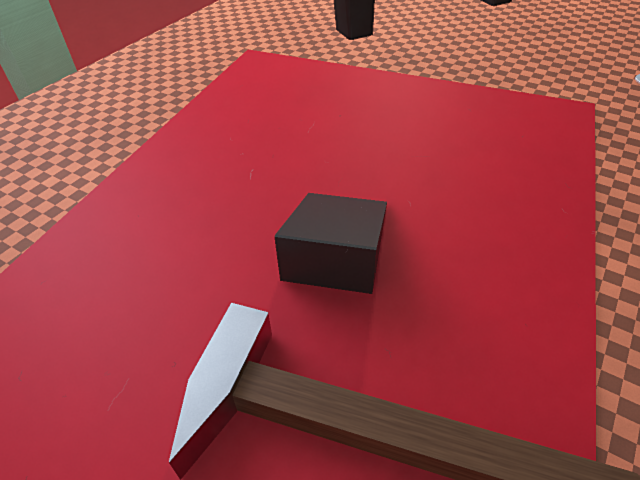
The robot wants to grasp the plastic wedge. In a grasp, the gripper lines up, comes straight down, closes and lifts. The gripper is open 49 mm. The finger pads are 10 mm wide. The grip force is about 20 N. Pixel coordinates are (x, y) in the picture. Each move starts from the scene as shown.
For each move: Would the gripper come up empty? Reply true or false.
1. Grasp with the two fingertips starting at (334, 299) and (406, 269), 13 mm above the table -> true
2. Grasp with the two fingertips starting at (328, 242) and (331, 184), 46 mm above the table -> true
